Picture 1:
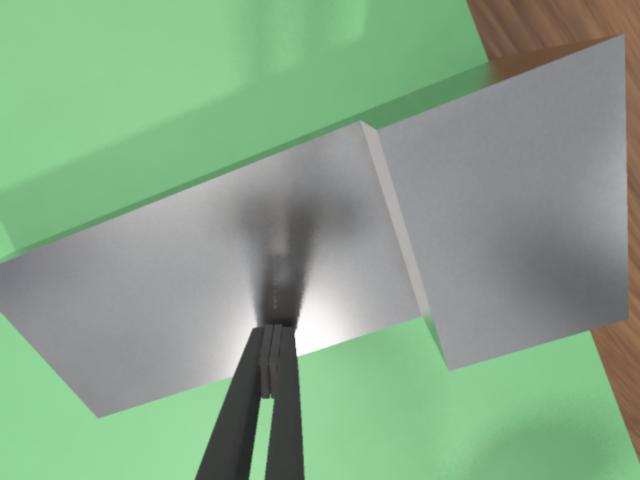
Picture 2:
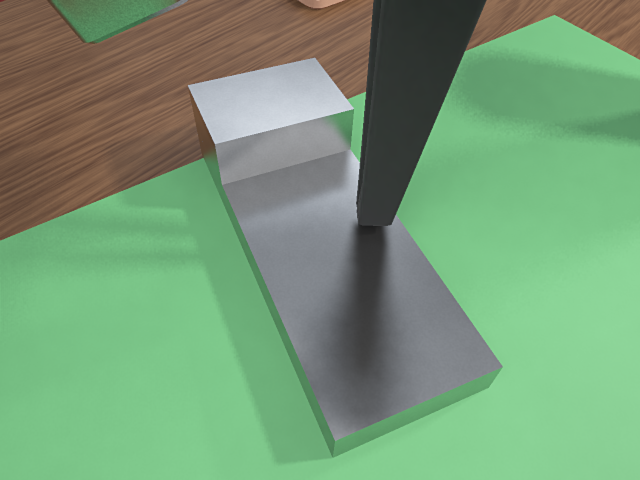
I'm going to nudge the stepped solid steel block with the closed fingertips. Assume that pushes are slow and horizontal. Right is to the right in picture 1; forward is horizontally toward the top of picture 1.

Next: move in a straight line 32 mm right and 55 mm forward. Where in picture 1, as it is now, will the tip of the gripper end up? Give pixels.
(411, 136)

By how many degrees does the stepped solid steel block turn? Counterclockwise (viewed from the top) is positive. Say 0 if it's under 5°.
0
